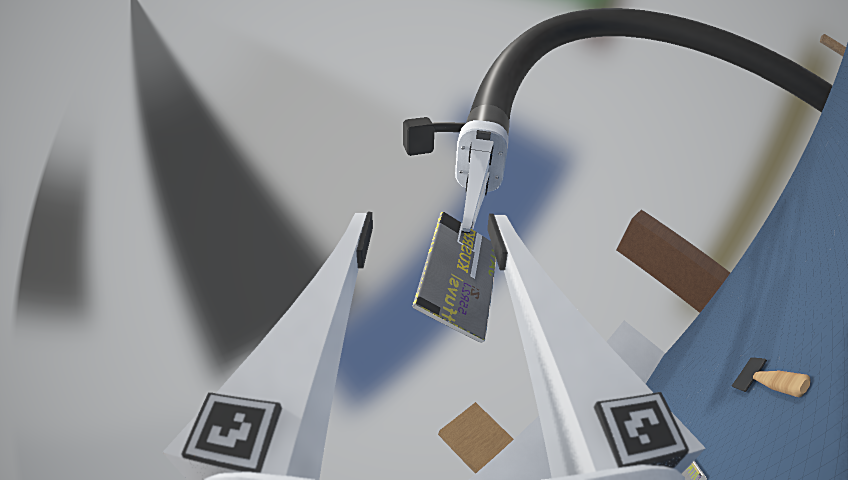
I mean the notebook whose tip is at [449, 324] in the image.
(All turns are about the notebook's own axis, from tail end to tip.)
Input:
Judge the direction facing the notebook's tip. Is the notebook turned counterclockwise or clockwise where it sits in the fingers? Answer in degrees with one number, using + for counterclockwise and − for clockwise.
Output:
-30

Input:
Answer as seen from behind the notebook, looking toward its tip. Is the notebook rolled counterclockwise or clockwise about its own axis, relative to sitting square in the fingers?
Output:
Counterclockwise

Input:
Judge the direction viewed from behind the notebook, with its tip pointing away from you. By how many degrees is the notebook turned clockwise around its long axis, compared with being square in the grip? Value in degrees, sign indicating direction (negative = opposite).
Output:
-30
